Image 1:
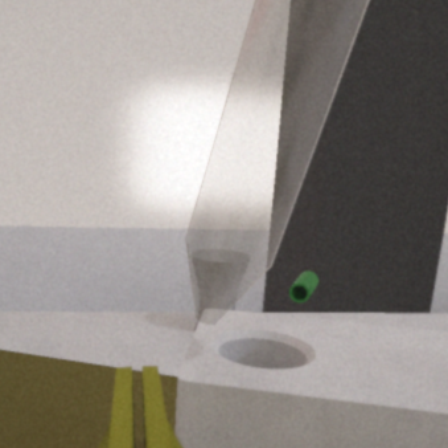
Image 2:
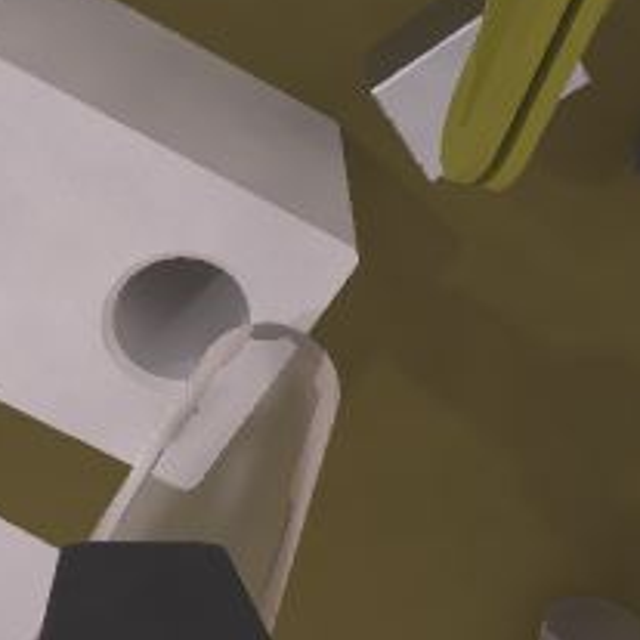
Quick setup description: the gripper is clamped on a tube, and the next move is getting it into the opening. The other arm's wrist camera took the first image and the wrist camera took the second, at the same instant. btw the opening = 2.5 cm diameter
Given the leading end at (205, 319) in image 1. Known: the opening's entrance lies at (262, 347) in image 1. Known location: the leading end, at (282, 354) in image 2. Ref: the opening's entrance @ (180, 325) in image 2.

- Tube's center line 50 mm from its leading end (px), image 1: (266, 136)
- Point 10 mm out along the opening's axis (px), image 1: (265, 314)
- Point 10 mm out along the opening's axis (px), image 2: (178, 352)
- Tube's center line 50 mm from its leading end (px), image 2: (235, 458)
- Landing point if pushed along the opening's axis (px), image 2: (281, 327)
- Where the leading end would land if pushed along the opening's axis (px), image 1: (203, 352)
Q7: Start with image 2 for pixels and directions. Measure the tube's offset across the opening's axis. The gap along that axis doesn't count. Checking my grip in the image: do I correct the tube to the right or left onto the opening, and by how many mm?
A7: Left, 18.0 mm
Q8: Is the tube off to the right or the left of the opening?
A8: It's off to the right.
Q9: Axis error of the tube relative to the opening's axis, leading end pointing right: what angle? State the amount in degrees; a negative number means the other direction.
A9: 9.1
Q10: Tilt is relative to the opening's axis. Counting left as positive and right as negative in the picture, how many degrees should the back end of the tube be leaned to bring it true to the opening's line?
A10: -9.1°
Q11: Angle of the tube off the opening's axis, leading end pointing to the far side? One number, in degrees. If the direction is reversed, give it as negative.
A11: 11.9
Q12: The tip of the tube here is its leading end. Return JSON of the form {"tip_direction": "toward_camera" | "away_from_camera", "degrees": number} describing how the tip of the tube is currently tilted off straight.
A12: {"tip_direction": "away_from_camera", "degrees": 11.9}
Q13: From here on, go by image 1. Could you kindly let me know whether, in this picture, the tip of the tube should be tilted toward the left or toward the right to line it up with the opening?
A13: The tip should be tilted toward the right.
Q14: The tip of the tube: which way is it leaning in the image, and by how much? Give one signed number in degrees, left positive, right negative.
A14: 13.5°
